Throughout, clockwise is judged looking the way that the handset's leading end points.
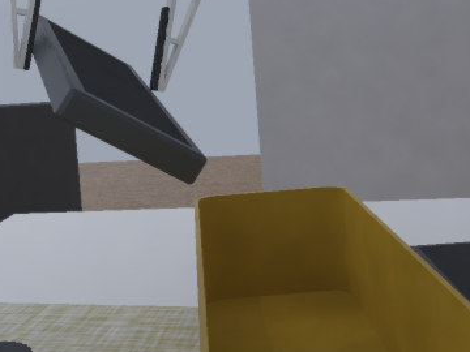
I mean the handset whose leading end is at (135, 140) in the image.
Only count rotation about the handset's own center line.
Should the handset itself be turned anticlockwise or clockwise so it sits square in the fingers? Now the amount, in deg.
19° clockwise
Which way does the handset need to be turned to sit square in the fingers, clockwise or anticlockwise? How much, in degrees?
19° clockwise
